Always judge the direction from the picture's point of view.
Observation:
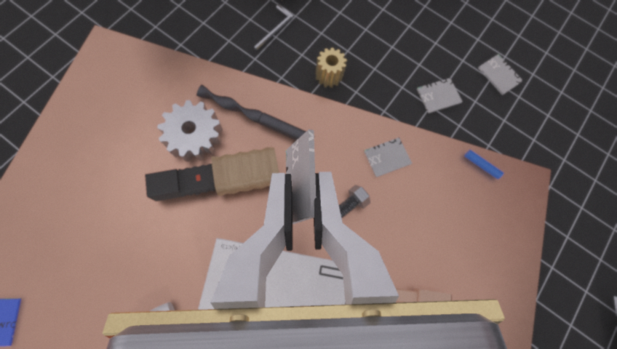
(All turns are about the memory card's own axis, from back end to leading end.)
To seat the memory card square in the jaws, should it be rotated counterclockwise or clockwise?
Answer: Counterclockwise
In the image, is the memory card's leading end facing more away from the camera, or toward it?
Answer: Away
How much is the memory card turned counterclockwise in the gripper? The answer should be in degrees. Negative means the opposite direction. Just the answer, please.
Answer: -23
